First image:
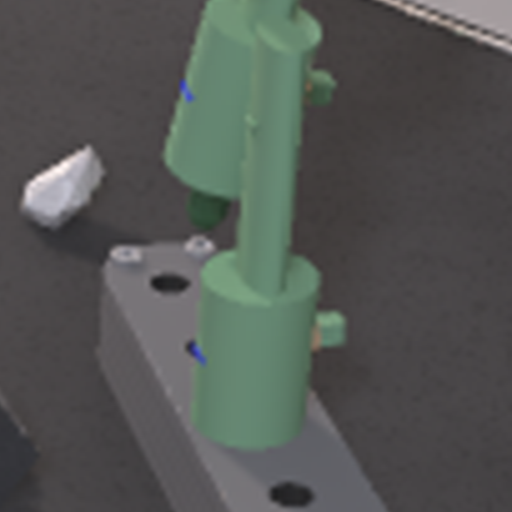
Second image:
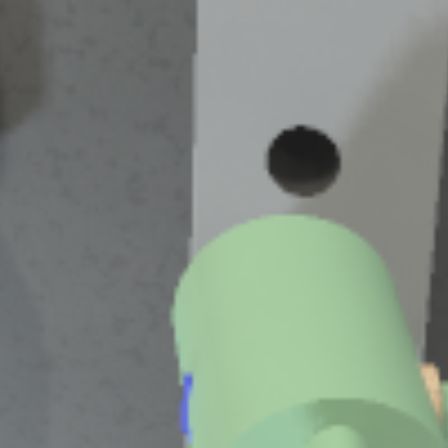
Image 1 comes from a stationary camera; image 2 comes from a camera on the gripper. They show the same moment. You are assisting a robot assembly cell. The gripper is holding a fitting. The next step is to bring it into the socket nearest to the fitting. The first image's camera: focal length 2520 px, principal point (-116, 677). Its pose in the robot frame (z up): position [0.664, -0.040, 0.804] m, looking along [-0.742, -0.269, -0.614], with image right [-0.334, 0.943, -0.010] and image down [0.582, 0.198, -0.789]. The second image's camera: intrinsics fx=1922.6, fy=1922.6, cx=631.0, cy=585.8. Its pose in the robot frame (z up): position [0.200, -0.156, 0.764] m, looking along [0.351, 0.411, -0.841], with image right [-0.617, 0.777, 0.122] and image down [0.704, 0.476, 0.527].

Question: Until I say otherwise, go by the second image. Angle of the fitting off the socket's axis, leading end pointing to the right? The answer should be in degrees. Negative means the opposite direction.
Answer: -9
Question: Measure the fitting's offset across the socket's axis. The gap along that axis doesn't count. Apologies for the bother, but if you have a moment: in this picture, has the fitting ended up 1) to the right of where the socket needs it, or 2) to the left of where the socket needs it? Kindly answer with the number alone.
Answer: 2
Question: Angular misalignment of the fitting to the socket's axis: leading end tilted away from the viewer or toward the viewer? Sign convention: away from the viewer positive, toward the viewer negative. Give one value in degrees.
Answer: -7
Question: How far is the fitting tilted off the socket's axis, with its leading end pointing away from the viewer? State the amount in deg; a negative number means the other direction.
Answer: -7
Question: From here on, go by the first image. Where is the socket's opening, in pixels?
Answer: (207, 348)
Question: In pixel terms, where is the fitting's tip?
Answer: (203, 221)
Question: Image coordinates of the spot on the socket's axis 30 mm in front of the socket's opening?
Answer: (218, 201)
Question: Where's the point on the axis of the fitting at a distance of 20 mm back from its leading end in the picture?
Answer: (232, 125)
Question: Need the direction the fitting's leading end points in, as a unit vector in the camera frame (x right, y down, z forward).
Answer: [-0.17, 0.72, 0.67]
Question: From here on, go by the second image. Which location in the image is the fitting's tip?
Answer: (271, 249)
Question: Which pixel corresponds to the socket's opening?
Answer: (303, 161)
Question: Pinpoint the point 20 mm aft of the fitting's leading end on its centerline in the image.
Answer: (298, 364)
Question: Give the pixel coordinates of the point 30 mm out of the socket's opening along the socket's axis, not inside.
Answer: (296, 271)
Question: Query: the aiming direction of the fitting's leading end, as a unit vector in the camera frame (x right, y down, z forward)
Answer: [-0.26, -0.63, 0.73]
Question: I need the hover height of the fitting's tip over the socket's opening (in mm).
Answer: 26
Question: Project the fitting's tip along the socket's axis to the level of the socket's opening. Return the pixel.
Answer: (279, 155)
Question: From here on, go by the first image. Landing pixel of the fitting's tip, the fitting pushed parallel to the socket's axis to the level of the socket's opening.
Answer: (193, 348)
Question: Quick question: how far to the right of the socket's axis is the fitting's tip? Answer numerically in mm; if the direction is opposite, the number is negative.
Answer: -2
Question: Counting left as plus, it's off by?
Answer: 2 mm
